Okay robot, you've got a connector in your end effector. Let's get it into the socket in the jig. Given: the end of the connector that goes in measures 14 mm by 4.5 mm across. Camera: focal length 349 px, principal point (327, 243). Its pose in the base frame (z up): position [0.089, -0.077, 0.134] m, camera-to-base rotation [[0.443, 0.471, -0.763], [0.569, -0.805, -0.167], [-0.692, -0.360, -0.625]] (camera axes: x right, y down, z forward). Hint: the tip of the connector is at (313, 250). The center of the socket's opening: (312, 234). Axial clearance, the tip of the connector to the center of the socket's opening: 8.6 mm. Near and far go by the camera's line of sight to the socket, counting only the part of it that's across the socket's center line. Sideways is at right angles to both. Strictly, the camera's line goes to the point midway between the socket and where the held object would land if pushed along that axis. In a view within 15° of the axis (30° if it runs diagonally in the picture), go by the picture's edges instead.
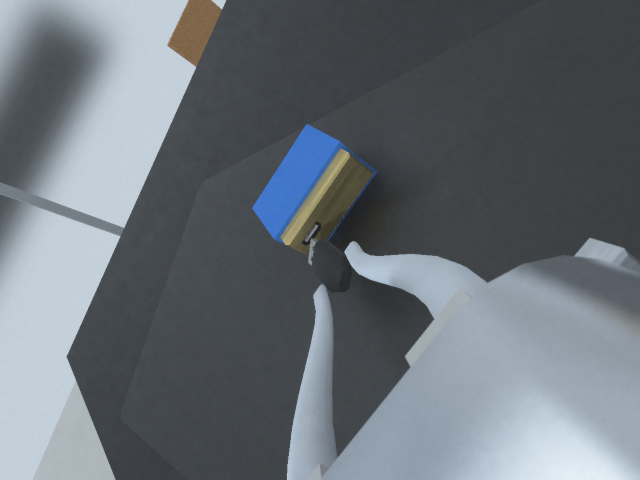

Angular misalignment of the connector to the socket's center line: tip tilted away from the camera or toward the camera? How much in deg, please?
5° away
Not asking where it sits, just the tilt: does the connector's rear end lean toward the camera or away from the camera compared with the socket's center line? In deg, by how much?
5° toward
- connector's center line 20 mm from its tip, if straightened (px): (329, 269)
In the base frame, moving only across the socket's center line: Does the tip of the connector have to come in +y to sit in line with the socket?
yes
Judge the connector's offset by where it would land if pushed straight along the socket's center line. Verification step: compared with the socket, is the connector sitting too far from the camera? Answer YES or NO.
YES
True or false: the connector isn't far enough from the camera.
False
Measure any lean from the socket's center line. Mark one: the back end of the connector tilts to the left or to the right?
right
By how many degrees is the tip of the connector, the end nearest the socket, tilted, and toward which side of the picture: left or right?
4° to the left
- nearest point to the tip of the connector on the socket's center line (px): (318, 241)
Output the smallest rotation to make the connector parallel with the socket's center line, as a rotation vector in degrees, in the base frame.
[0, 4, -5]
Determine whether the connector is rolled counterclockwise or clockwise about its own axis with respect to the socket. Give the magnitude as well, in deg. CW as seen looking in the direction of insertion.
28° counterclockwise
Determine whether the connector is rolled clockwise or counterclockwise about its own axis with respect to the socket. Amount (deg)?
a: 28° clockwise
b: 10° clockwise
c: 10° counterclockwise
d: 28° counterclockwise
d
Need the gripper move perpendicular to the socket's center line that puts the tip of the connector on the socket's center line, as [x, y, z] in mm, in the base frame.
[0.0, 5.8, 0.1]
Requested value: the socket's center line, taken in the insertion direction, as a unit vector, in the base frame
[-1.00, 0.00, 0.00]
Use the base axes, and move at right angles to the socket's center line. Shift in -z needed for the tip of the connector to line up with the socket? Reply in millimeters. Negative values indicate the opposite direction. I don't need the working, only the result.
0
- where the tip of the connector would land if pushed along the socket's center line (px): (306, 242)
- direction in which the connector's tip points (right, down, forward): [-0.45, -0.37, 0.81]
